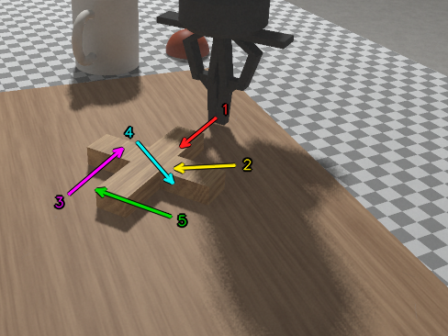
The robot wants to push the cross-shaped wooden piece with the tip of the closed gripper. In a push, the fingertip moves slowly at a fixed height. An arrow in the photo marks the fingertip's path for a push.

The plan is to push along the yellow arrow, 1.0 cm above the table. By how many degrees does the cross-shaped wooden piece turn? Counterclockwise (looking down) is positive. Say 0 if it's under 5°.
-7
